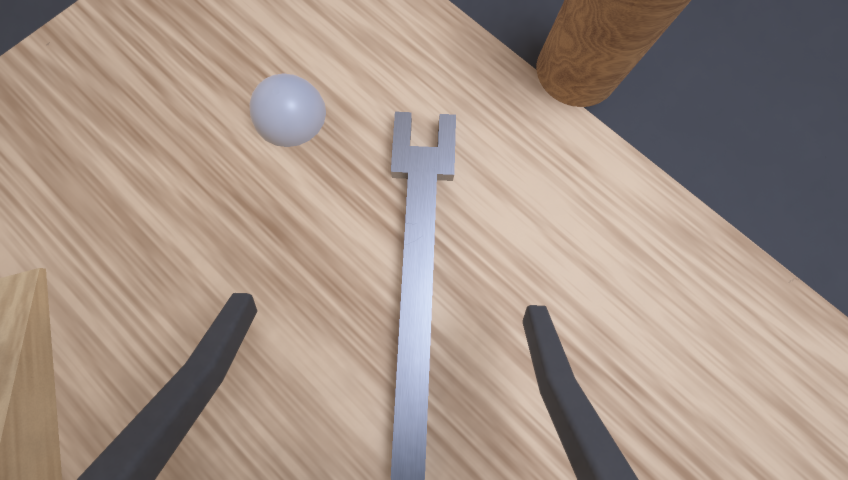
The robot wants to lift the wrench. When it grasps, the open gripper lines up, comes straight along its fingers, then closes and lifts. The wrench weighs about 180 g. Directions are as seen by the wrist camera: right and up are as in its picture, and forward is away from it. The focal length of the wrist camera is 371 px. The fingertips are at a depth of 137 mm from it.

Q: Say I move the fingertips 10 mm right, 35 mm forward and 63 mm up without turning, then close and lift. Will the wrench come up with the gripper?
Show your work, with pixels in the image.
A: Open fingertips: [310, 152] and [524, 162]
Their height above the table: 19 mm
Way in: clear.
Between the pads: nothing. They close 9 mm to the side of it.
Answer: No.
